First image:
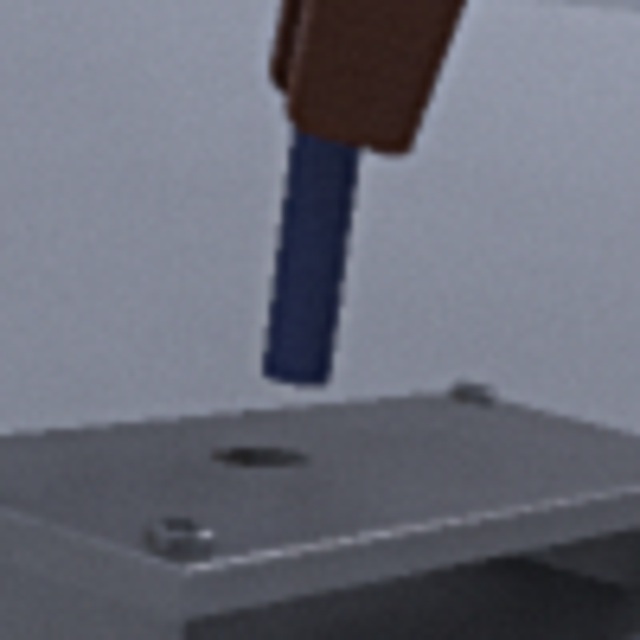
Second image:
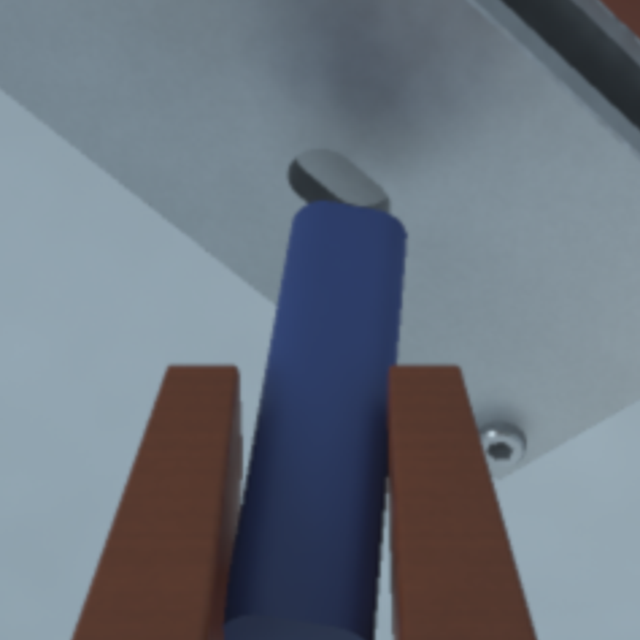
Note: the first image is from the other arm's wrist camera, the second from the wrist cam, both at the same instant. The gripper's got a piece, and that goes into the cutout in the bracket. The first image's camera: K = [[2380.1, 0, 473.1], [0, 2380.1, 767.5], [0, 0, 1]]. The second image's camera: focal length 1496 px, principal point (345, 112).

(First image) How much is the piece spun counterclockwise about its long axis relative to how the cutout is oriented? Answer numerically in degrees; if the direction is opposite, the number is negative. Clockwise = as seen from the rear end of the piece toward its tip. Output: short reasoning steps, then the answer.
Across its tip, its midline runs from (262, 369) to (330, 379)
Matched to the cutout, that would run from (270, 366) to (323, 382)
So it's rolled about 35° counterclockwise
=> 35

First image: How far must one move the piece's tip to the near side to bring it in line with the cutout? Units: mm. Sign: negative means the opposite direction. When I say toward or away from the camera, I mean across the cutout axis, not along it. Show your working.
The first image: tip at (296, 374), cutout at (261, 457)
The second image: tip at (349, 232), cutout at (339, 191)
Let g be the gap along the axis, d the offset away from the first image's camera, and s the offset to the right in the first image
s ≈ 2.7 mm
In the first image it looks 9.0 mm out along the axis: 0.98 g + 0.19 d = 9.0
In the second image it looks 1.8 mm across the axis (right is positive): -1.0 d - 0.04 s = 1.8
Solving: g = 9.6 mm, d = -1.9 mm
=> -1.9

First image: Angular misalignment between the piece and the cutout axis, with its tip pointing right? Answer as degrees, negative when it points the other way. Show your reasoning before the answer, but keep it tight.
Tip at (296, 374)
20 mm back along its center line: (322, 179)
If it were straight, that would be at (320, 178)
The difference has a component of 1.8 px right
At about 9.93 px/mm, that's 1.8 / 9.93 = 0.2 mm
Its rear end leans asin(0.2 / 20) = 1° that way, so its tip points left
=> -1

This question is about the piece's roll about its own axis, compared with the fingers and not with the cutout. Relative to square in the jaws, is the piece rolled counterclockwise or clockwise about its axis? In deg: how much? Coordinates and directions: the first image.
9 degrees clockwise

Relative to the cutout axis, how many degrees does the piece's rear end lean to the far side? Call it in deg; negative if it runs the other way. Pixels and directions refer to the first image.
-2
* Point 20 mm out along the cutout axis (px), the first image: (283, 267)
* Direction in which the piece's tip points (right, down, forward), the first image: [-0.15, 0.93, 0.34]
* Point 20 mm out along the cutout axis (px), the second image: (313, 318)
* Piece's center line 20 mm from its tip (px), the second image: (331, 373)
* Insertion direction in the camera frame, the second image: [0.12, -0.57, 0.81]
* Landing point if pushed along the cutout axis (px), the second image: (360, 175)
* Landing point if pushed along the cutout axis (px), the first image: (285, 464)

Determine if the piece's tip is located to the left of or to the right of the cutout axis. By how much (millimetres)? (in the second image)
1.9 mm right

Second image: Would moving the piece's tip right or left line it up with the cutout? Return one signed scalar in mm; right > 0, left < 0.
-1.9
